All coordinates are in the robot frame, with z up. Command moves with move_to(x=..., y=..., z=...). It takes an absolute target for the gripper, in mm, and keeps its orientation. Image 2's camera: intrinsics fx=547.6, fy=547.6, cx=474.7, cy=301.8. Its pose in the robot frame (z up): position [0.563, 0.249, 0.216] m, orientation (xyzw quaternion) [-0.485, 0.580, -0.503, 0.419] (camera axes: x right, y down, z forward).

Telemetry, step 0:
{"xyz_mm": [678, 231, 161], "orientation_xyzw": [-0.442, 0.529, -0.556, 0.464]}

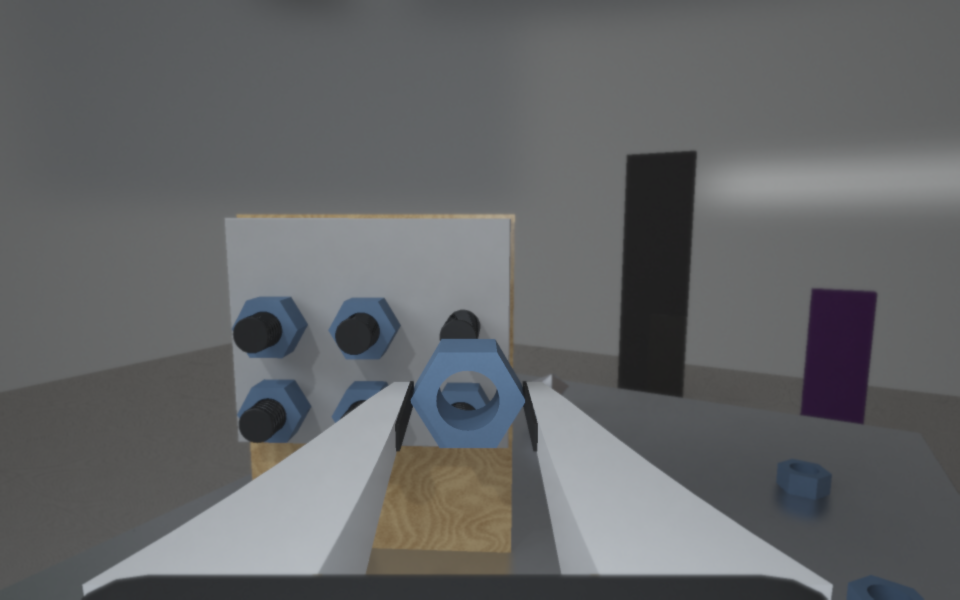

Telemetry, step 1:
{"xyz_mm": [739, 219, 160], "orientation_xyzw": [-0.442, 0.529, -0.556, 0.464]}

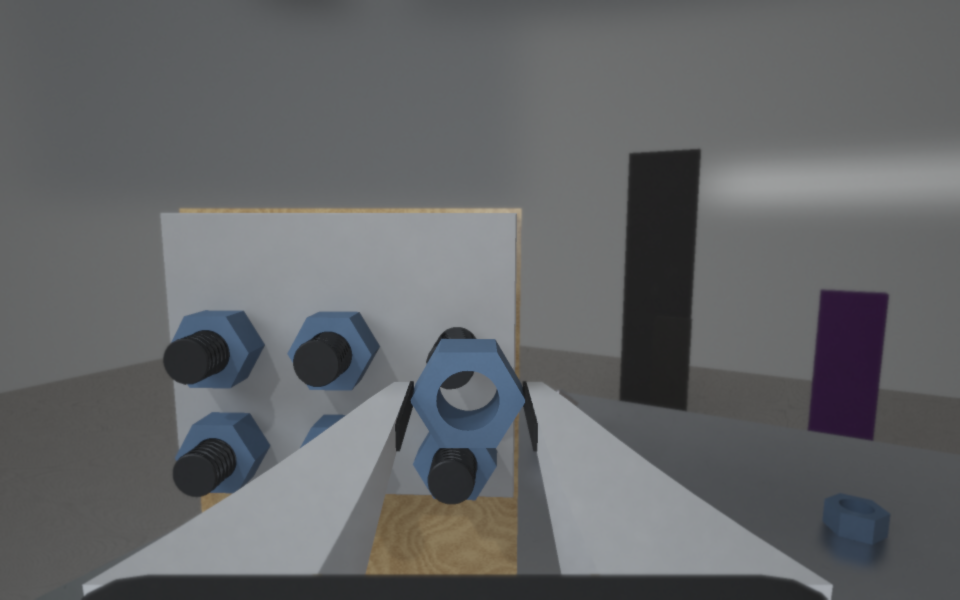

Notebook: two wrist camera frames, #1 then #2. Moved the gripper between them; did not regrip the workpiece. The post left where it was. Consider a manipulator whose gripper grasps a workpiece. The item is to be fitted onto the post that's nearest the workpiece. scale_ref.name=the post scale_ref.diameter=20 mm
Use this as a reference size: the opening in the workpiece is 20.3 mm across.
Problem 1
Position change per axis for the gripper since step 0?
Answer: [61, -12, -1]

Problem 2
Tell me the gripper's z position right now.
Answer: 160
